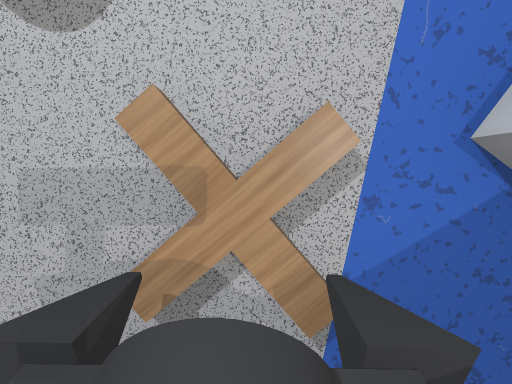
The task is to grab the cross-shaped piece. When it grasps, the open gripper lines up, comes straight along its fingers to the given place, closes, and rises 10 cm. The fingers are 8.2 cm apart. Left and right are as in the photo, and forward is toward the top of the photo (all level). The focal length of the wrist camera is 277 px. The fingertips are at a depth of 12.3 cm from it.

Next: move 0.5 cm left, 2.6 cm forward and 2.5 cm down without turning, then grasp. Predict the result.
It's held firmly, and lifts cleanly.
